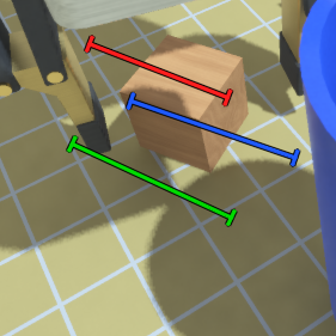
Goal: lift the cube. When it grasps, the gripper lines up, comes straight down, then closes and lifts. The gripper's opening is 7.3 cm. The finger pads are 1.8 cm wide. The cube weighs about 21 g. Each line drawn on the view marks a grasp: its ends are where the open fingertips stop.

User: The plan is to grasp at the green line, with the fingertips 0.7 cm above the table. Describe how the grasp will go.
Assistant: The fingers miss it, and close on air.
